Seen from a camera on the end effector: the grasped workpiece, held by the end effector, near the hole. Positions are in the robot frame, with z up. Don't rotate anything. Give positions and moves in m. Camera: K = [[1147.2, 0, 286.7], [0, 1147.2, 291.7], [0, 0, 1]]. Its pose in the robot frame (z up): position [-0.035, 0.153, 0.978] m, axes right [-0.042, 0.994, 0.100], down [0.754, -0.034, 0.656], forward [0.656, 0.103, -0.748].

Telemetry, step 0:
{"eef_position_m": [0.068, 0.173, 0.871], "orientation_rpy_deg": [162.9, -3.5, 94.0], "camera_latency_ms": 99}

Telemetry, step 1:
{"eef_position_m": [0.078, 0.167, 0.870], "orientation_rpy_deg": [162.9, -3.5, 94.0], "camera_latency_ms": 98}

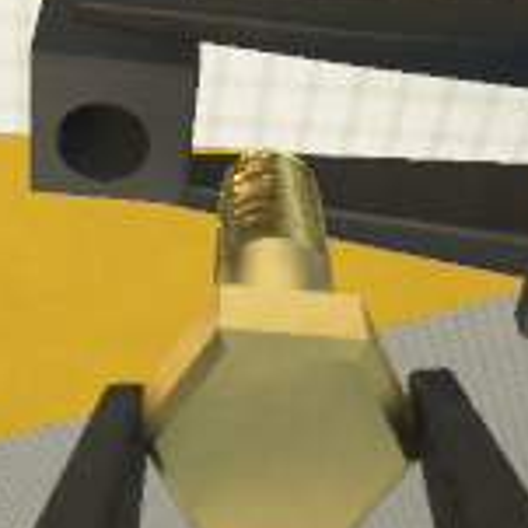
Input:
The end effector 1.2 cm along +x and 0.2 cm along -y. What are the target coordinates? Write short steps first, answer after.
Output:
Now at [0.078, 0.167, 0.870]
Move by [0.012, -0.002, 0.000]
x: 0.078 + 0.012 = 0.090
y: 0.167 - 0.002 = 0.165
z: 0.870 + 0.000 = 0.870
Answer: [0.090, 0.165, 0.870]
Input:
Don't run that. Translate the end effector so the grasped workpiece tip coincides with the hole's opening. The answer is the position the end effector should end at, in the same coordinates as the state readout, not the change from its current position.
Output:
[0.083, 0.133, 0.843]
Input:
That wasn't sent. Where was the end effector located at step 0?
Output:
[0.068, 0.173, 0.871]
